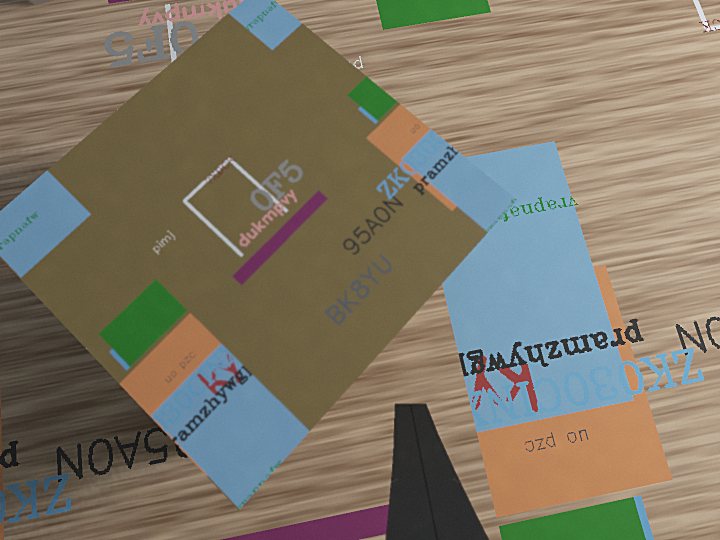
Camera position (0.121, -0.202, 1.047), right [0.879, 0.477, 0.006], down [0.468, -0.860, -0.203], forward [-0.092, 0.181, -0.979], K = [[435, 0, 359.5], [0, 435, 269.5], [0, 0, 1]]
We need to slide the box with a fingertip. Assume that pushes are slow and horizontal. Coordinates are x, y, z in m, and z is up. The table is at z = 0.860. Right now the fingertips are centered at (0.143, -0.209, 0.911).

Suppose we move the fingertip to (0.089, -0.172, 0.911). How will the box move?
It slides, and turns counterclockwise by about 20° (seen from above).
